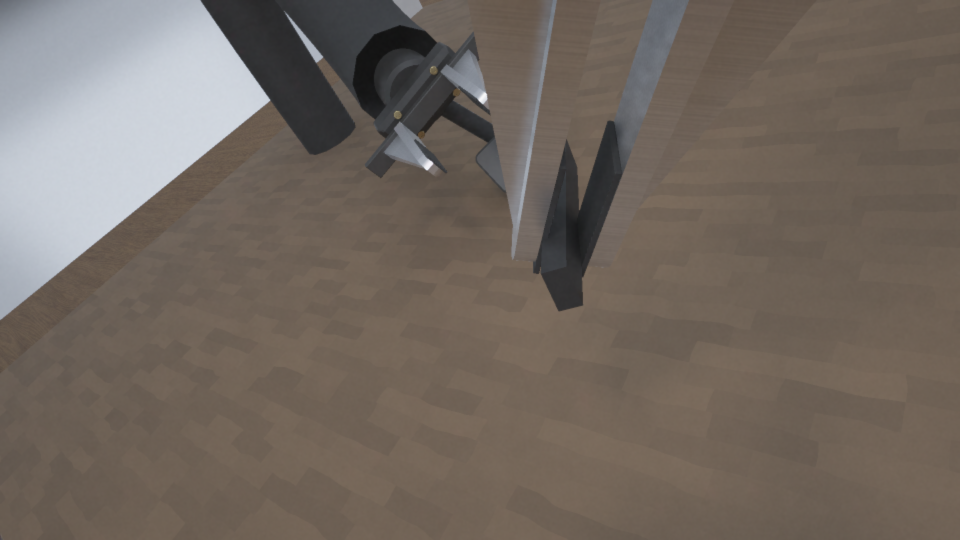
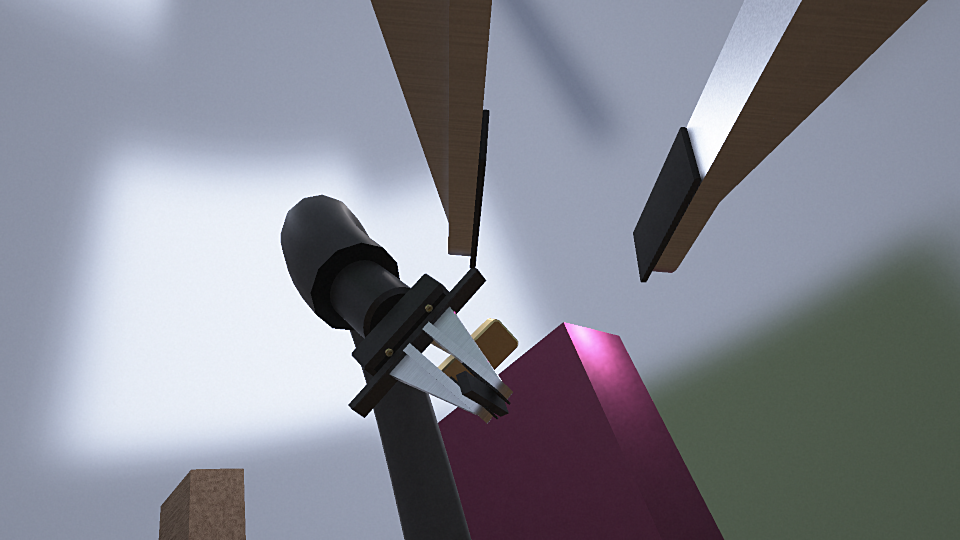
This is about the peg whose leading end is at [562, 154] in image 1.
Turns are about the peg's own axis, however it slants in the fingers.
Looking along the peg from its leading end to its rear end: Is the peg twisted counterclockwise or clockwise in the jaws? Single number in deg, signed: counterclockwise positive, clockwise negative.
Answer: -29
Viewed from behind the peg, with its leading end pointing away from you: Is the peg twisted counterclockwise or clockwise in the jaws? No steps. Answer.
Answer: counterclockwise
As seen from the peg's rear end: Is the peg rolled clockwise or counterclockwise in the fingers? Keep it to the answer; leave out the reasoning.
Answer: counterclockwise
